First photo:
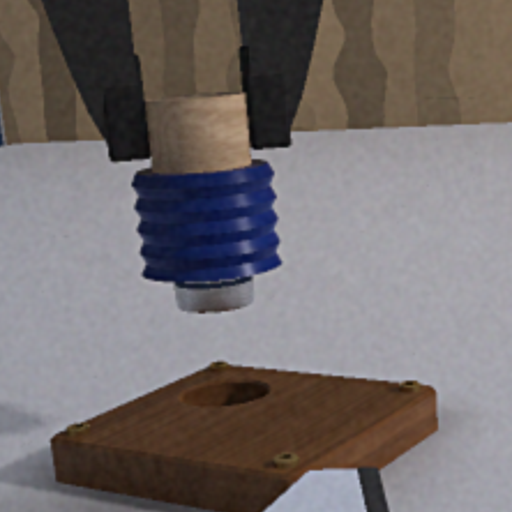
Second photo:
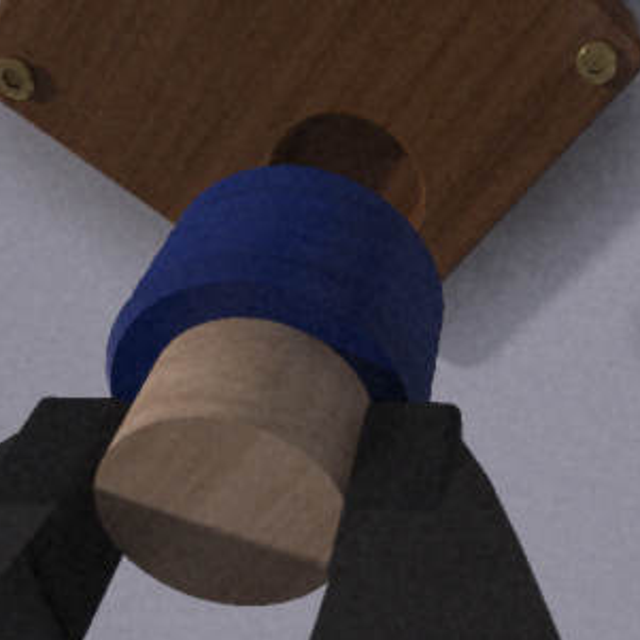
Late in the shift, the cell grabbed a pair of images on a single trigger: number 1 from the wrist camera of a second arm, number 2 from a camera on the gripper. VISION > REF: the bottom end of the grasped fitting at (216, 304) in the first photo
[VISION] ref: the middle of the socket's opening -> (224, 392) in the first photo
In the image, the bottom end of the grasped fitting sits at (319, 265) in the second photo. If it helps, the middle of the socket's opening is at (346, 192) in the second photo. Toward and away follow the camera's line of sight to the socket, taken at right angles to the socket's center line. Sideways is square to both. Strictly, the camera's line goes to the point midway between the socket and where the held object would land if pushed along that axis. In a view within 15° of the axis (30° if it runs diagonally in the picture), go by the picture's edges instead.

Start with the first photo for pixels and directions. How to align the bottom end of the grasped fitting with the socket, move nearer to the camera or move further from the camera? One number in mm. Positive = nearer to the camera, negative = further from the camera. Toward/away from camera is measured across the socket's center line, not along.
0.0
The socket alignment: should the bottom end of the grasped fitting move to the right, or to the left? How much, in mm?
0.0 mm
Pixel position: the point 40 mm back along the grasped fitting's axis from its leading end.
(198, 130)
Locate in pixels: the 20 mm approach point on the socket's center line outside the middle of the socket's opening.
(216, 311)
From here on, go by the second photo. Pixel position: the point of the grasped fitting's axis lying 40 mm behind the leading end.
(244, 466)
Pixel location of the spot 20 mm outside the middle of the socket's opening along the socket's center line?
(321, 258)
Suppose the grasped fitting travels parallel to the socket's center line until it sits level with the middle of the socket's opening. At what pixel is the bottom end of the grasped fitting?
(346, 192)
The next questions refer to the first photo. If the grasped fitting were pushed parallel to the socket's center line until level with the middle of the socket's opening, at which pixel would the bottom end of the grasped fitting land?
(224, 392)
